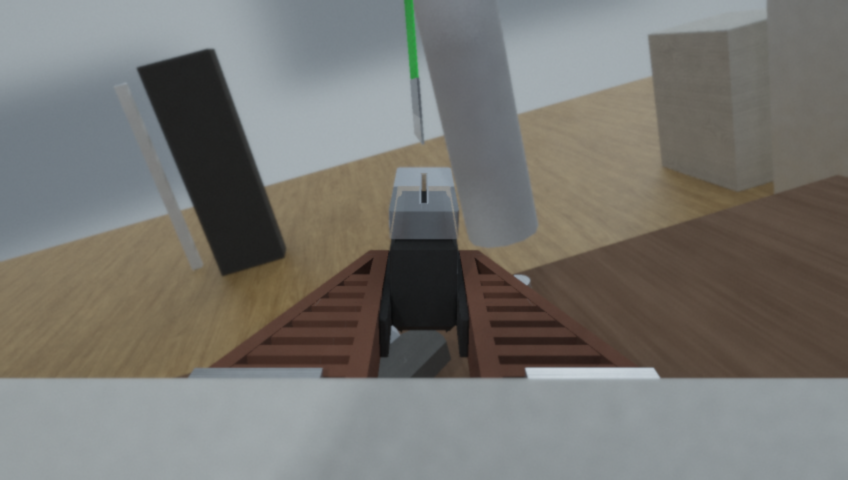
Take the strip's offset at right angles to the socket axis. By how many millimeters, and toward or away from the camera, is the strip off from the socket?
11.1 mm toward the camera.
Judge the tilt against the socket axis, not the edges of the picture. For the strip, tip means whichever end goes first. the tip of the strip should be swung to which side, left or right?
left
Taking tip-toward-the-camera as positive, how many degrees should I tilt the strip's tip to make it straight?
-5 degrees
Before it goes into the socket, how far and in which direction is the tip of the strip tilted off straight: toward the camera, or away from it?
5° toward the camera
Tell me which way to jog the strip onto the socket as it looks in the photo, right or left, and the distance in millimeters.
Right, 0.9 millimeters
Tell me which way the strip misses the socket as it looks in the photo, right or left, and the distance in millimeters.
Left, 0.9 millimeters
